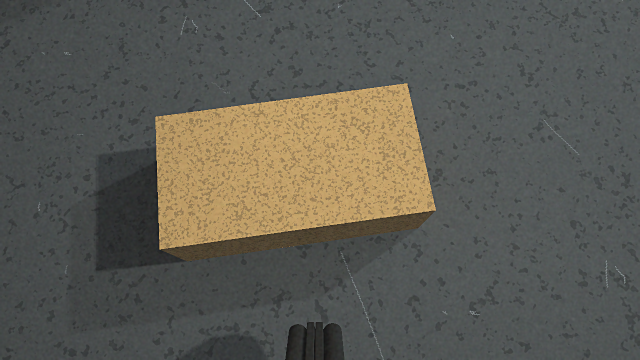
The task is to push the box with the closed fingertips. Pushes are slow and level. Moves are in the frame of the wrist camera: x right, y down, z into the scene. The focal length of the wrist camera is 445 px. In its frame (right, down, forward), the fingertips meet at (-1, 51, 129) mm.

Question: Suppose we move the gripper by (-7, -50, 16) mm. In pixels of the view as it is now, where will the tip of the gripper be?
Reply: (294, 183)

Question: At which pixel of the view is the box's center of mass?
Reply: (293, 175)

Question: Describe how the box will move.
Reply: It slides along with almost no turn.
